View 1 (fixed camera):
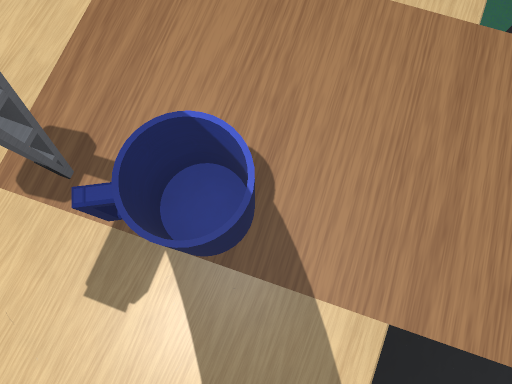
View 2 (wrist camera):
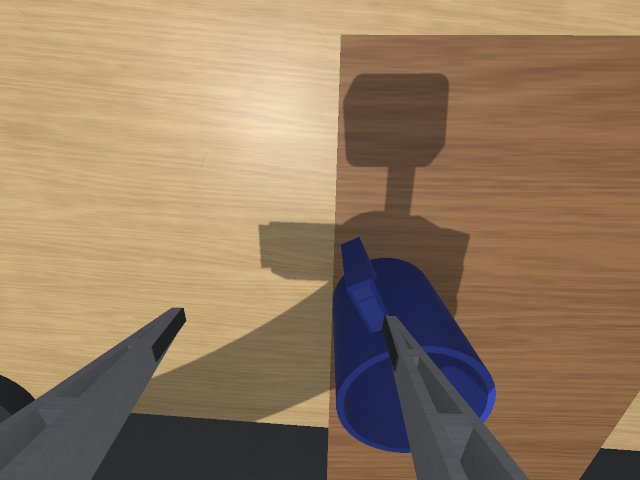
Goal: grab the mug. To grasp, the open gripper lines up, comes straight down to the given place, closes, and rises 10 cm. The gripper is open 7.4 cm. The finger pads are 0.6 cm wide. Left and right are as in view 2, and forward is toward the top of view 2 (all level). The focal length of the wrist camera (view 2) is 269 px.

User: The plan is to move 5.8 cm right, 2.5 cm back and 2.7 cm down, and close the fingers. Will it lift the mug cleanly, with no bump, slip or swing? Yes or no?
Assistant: Yes
